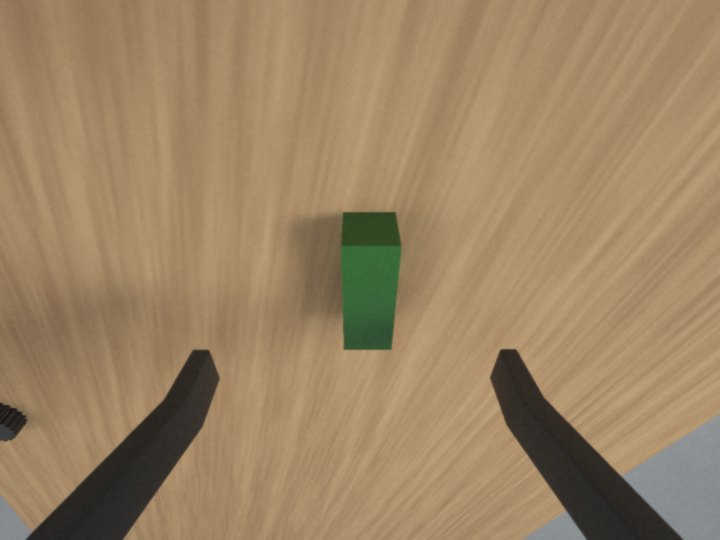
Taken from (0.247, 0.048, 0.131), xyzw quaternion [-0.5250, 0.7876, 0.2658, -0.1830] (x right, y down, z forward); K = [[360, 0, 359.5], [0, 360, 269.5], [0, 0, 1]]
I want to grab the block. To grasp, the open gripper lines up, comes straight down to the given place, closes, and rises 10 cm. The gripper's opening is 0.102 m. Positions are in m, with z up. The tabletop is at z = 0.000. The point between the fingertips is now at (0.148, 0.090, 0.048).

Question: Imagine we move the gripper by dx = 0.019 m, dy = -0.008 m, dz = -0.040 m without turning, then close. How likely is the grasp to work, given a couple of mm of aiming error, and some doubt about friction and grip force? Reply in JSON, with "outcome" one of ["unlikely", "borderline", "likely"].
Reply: {"outcome": "likely"}

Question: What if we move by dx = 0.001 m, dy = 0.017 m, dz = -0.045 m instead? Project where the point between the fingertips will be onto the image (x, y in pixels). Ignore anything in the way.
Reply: (322, 294)

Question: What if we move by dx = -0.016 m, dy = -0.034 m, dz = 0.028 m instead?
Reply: (479, 443)

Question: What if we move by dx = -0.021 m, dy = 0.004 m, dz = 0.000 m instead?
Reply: (367, 397)

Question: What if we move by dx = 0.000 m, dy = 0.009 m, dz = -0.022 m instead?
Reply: (336, 326)

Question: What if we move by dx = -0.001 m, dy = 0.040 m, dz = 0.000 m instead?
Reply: (261, 391)

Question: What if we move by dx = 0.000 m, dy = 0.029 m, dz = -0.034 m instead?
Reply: (296, 319)

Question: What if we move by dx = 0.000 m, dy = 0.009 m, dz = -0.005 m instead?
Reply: (333, 360)
